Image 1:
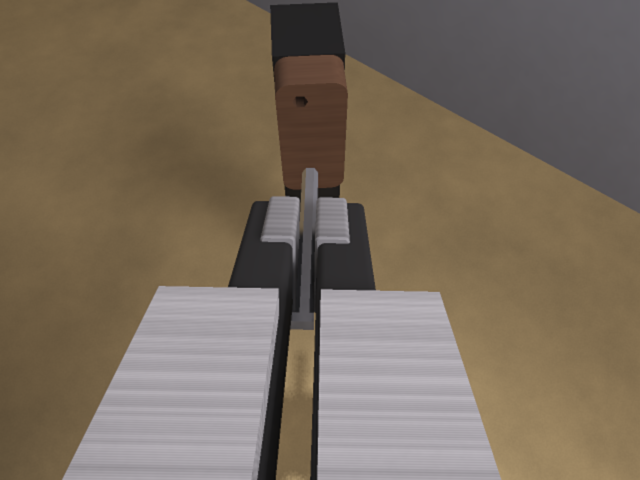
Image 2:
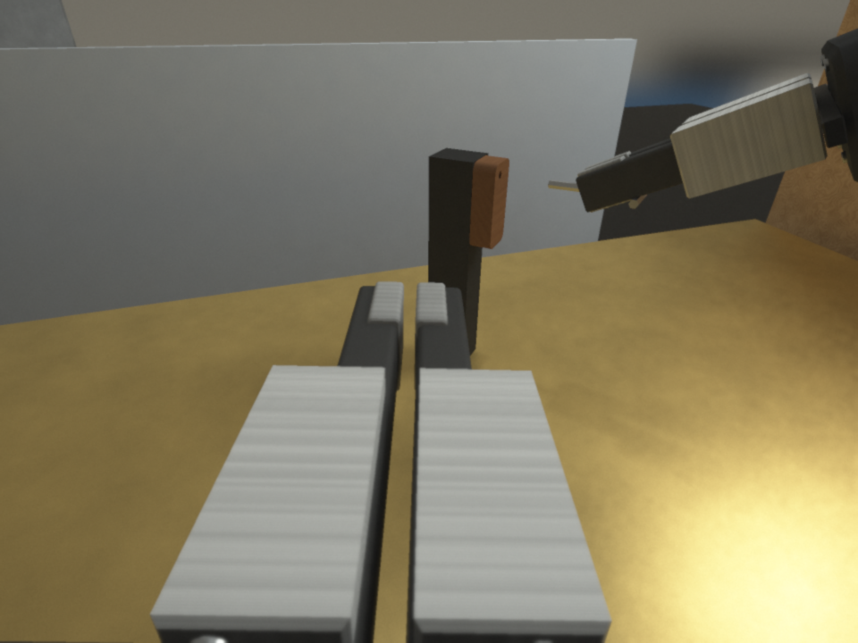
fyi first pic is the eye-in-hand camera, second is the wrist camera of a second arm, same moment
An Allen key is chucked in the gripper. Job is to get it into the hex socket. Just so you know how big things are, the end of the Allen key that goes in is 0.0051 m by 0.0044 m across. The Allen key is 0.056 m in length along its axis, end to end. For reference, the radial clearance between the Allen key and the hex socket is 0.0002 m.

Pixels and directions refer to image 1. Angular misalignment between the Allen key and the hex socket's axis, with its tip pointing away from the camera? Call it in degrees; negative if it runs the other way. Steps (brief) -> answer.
If it were straight, the Allen key would be seen about 49° from end-on
It's seen about 47° from end-on
Its tail end leans 49 - 47 = 2° closer to the camera, so its tip points farther from the camera
Answer: 2
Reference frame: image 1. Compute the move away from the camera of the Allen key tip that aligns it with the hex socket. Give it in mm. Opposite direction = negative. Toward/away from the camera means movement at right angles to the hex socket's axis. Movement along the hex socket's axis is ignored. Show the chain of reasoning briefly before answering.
Image 1: tip at (310, 171), hex socket at (300, 101)
Image 2: tip at (549, 183), hex socket at (500, 175)
Let g be the gap along the axis, d the offset away from image 1's camera, and s the offset to the right in image 1
s ≈ 1.6 mm
In image 1 it looks 22.1 mm out along the axis: 0.67 g + 0.74 d = 22.1
In image 2 it looks 30.1 mm out along the axis: 0.95 g + 0.1 d + 0.3 s = 30.1
Solving: g = 31.0 mm, d = 1.8 mm
Answer: -1.8
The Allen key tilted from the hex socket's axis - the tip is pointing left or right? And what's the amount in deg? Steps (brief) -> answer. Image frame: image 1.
Tip at (310, 171)
50 mm back along its center line: (304, 309)
If it were straight, that would be at (321, 312)
The difference has a component of 16.2 px left
At about 3.7 px/mm, that's 16.2 / 3.7 = 4.4 mm
Its tail end leans asin(4.4 / 50) = 5° that way, so its tip points right
Answer: 5 degrees right
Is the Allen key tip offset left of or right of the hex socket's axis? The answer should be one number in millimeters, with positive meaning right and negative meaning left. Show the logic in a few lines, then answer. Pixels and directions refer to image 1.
Tip at (310, 171), hex socket at (300, 101)
Gap along the axis ≈ 31.0 mm
Pushed straight in, it lands at (304, 105)
Its miss has a component of 4.5 px right
Scale that way ≈ 2.83 px/mm
Offset = 4.5 / 2.83 = 1.6 mm
Answer: 1.6
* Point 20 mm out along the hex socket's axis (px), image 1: (303, 143)
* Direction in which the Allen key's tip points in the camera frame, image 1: [0.01, -0.81, 0.59]
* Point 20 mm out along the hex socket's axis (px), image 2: (531, 179)
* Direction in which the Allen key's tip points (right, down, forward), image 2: [-0.85, -0.25, 0.47]
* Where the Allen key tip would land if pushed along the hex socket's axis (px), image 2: (500, 177)
